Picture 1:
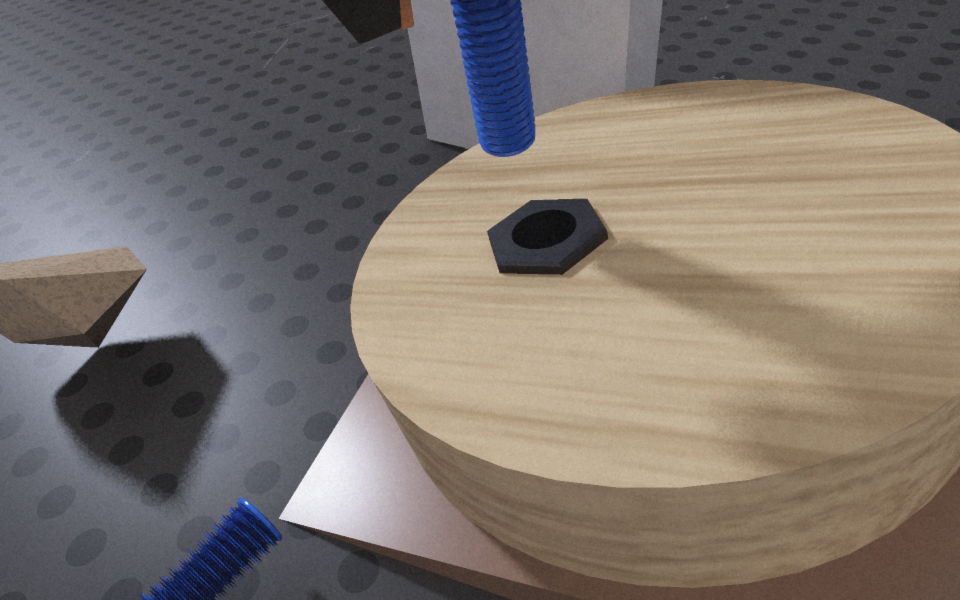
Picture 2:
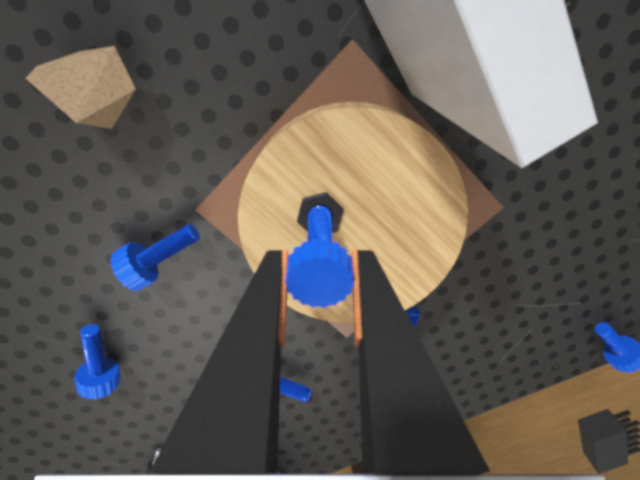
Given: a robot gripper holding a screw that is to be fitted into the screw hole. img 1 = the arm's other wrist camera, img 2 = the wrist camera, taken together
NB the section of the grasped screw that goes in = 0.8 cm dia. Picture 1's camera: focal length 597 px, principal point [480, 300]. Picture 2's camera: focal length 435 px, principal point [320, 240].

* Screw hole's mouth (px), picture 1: [543, 228]
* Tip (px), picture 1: [507, 139]
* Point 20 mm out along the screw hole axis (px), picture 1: [511, 96]
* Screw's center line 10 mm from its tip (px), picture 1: [497, 74]
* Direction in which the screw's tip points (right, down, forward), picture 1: [0.16, 0.59, 0.79]
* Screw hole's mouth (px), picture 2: [320, 216]
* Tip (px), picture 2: [319, 215]
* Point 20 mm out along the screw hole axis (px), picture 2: [320, 236]
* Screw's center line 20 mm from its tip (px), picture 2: [319, 251]
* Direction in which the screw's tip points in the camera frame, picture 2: [0.00, -0.60, 0.80]
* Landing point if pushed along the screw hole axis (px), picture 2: [319, 203]
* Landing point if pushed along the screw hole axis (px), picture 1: [527, 215]

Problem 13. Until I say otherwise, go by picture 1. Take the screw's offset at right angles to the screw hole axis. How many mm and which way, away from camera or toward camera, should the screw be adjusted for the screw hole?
4.5 mm toward the camera.

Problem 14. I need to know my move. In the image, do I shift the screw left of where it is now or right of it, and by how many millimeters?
Right of it, 1.8 mm

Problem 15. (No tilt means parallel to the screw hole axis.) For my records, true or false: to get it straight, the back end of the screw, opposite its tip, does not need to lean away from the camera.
False

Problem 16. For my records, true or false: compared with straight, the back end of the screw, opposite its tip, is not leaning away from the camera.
True

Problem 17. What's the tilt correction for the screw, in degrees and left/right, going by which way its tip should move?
5° right

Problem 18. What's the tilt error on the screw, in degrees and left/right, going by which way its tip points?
5° left
